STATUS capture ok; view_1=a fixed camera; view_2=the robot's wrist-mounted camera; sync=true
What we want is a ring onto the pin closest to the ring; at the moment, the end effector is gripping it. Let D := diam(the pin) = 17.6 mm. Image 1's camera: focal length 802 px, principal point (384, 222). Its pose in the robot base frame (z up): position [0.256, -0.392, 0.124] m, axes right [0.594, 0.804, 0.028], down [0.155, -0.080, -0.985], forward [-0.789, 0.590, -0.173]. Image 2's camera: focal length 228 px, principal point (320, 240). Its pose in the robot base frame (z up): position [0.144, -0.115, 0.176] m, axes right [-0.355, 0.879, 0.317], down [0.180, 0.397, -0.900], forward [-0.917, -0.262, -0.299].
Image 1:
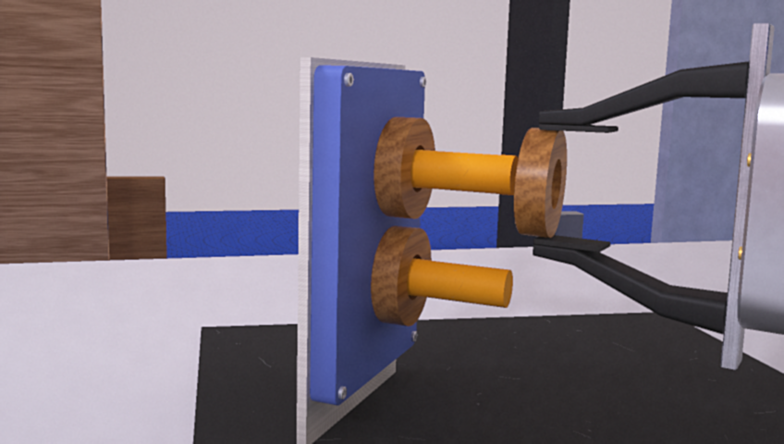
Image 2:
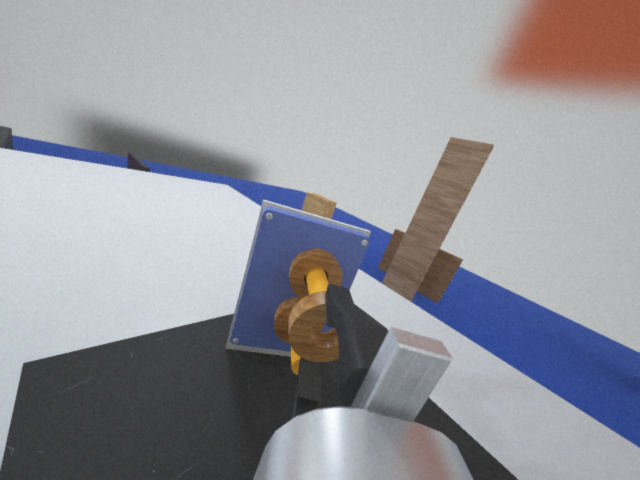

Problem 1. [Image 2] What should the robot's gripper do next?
Shift the ring 2.3 mm right. Then push it straight on.
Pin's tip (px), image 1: (514, 175)
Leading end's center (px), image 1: (527, 181)
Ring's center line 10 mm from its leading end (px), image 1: (549, 183)
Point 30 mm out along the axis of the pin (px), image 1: (583, 180)
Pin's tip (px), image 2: (325, 312)
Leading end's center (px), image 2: (323, 319)
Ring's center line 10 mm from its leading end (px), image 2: (326, 330)
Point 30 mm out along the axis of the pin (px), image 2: (333, 346)
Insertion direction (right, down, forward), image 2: [-0.15, -0.36, 0.92]
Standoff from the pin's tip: 6.0 mm
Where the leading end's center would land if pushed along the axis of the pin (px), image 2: (322, 314)
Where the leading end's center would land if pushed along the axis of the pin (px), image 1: (513, 180)
